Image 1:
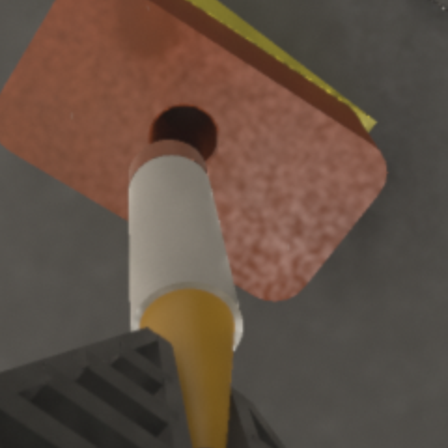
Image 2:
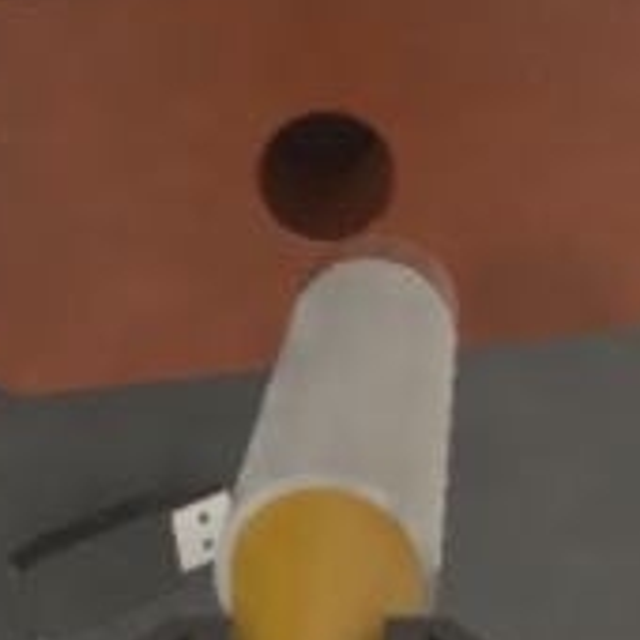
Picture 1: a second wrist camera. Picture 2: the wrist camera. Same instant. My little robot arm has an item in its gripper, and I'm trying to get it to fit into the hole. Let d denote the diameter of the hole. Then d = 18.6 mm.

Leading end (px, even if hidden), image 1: (167, 174)
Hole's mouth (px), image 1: (184, 138)
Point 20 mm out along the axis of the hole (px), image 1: (182, 164)
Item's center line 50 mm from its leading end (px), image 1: (184, 305)
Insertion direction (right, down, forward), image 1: [0.02, -0.32, 0.95]
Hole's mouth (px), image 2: (325, 179)
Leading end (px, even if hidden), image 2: (378, 304)
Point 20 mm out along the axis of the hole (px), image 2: (327, 224)
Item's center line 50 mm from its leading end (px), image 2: (333, 533)
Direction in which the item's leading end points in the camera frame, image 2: [0.12, -0.28, 0.95]
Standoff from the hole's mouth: 0.041 m
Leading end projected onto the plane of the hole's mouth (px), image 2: (365, 197)
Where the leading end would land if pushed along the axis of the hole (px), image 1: (174, 119)
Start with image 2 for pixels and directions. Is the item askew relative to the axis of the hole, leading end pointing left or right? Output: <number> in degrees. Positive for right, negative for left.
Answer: 7
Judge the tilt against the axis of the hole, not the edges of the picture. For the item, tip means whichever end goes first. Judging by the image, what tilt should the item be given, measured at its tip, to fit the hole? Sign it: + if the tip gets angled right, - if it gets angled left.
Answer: -7°
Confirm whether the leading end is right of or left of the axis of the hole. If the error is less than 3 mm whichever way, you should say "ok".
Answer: Right
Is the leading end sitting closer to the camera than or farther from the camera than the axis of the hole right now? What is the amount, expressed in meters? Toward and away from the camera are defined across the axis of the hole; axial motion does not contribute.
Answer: Farther, 0.003 m
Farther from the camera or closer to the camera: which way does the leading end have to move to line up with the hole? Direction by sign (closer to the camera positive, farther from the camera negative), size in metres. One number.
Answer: 0.003
